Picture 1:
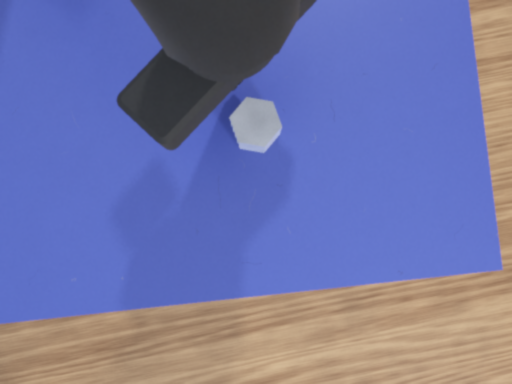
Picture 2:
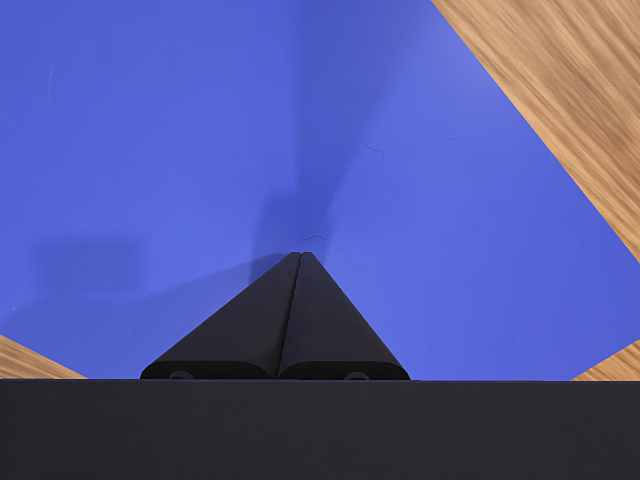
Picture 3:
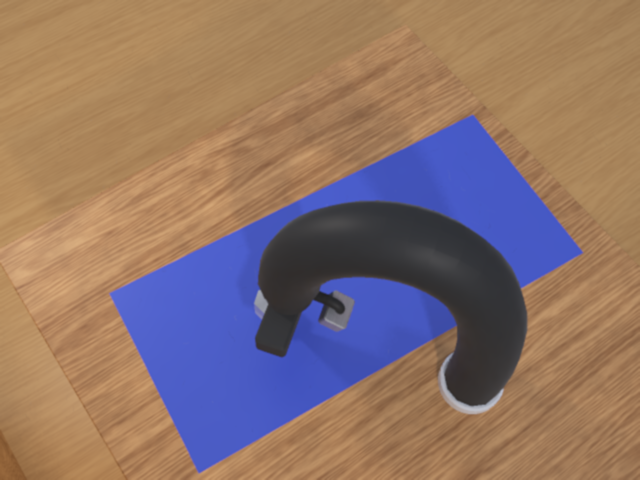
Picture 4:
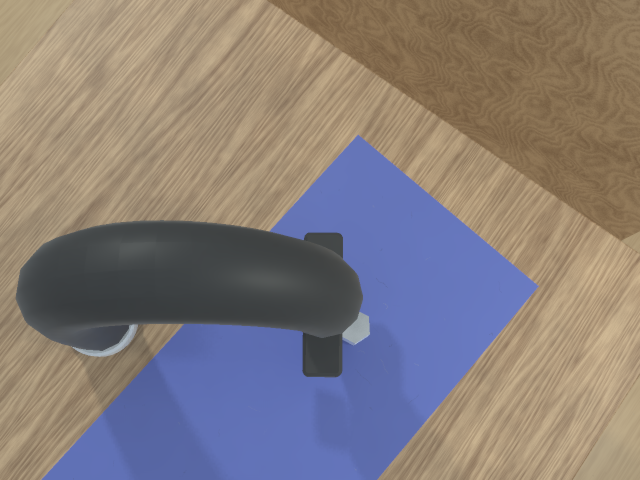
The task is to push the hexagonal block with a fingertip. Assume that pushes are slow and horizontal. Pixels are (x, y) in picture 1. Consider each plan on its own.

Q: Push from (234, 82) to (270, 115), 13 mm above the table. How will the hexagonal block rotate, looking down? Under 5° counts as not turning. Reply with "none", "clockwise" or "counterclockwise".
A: clockwise

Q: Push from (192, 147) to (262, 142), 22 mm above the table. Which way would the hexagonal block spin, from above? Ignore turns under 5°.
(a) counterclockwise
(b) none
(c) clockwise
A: a

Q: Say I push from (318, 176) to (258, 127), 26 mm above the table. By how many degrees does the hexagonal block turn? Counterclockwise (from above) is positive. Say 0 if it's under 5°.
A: 0

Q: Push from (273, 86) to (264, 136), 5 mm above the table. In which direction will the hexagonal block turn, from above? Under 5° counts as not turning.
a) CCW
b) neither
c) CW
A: c

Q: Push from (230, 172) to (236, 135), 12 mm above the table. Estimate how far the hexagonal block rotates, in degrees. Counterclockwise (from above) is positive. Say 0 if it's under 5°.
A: -34

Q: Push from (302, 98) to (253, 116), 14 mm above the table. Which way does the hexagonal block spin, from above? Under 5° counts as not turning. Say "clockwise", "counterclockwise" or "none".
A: counterclockwise

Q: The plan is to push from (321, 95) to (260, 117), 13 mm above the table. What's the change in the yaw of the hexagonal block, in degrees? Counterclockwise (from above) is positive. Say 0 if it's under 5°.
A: 27

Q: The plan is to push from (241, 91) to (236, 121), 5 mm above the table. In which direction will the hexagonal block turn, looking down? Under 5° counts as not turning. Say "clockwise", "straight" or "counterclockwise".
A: counterclockwise

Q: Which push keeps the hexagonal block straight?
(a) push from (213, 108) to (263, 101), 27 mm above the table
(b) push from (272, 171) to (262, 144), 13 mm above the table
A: (b)
